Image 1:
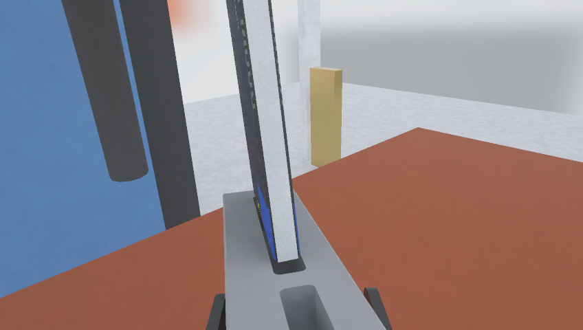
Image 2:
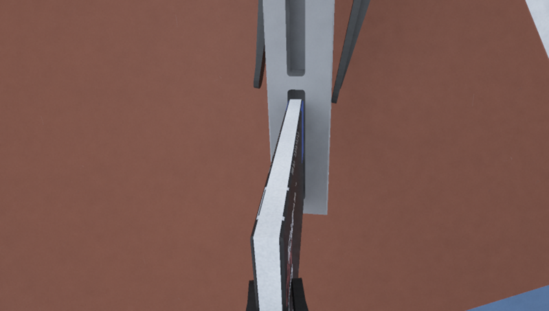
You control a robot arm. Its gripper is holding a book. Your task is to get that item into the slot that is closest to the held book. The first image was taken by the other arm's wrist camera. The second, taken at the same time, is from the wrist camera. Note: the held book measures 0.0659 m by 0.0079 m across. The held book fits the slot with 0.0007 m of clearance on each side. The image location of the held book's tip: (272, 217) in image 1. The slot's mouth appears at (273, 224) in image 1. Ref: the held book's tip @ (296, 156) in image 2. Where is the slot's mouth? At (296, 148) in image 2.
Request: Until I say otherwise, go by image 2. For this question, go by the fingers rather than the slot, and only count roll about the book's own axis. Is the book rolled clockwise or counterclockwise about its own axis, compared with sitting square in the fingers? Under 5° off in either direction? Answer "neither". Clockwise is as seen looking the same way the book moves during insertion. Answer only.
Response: neither
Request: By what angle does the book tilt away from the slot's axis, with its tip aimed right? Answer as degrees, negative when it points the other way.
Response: -2.5
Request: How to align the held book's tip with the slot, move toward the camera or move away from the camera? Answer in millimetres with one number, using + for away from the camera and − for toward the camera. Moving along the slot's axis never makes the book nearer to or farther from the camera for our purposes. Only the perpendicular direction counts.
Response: -4.1
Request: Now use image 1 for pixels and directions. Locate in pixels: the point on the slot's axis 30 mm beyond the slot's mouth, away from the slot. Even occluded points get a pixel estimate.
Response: (266, 143)
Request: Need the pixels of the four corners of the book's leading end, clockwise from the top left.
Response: (255, 192), (269, 189), (299, 257), (276, 262)
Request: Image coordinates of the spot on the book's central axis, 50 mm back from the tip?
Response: (253, 81)
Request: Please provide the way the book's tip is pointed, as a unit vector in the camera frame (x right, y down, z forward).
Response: [0.11, 0.96, 0.26]
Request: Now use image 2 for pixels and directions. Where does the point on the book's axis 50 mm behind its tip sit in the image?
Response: (289, 207)
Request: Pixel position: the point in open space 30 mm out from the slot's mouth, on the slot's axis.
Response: (290, 174)
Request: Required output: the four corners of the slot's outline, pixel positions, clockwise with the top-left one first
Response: (287, 89), (305, 89), (305, 199), (289, 198)
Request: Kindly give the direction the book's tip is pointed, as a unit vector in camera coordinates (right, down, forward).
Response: [0.12, -0.44, 0.89]
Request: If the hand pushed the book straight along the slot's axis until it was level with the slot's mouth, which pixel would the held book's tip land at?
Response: (296, 155)
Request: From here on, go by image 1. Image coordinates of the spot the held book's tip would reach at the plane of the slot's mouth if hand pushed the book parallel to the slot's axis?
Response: (272, 220)
